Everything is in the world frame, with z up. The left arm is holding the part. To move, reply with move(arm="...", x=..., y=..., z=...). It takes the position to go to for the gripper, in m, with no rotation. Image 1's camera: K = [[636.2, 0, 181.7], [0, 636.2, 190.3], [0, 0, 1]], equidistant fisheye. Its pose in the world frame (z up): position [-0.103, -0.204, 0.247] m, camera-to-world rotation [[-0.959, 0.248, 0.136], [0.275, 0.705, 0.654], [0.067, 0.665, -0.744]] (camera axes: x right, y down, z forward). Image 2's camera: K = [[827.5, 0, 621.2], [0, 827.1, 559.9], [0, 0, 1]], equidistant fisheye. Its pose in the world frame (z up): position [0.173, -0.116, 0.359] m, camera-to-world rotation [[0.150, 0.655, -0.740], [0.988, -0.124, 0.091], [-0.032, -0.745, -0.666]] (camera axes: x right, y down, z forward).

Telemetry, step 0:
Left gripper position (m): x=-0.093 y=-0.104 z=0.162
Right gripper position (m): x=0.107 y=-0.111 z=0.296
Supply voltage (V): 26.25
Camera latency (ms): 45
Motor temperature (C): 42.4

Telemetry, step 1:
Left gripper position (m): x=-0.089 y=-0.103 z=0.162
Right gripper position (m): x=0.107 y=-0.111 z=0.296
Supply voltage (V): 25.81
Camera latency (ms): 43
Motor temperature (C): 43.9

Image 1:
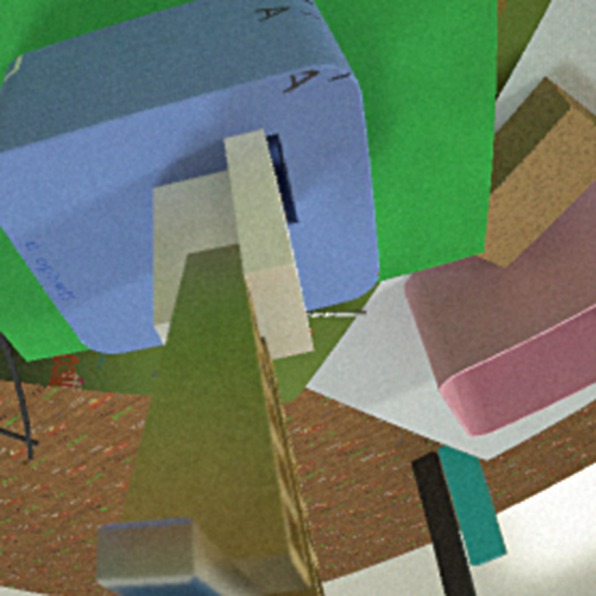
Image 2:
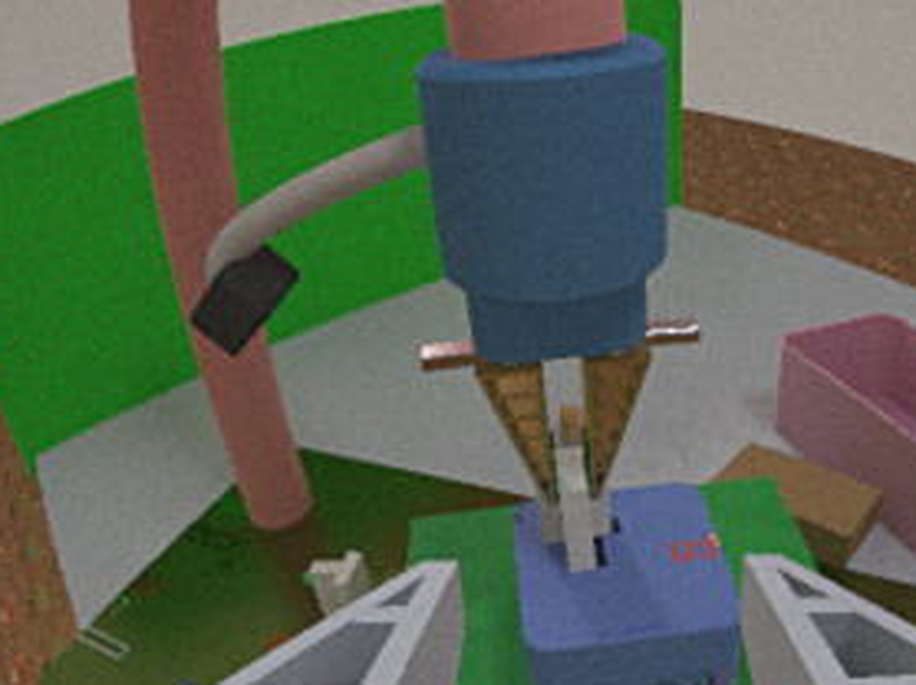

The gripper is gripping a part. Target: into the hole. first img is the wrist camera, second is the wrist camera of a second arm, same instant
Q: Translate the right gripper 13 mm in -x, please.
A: move(arm="right", x=0.094, y=-0.111, z=0.296)
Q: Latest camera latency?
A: 43 ms
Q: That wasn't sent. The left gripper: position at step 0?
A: x=-0.093 y=-0.104 z=0.162
